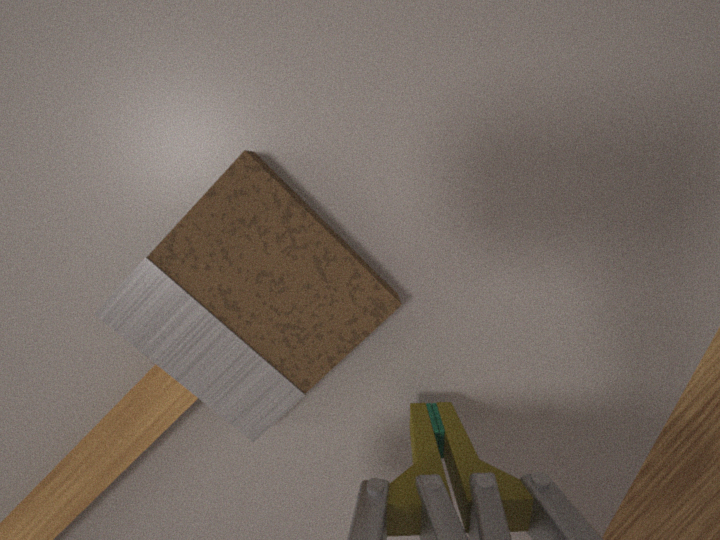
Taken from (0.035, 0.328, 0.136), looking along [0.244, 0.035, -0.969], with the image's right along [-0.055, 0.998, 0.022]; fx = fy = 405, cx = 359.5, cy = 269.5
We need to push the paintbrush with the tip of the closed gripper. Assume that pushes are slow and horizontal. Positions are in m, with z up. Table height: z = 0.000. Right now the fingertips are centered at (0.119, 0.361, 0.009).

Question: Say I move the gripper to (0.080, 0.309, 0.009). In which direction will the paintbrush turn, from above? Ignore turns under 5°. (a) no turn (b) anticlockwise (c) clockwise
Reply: b
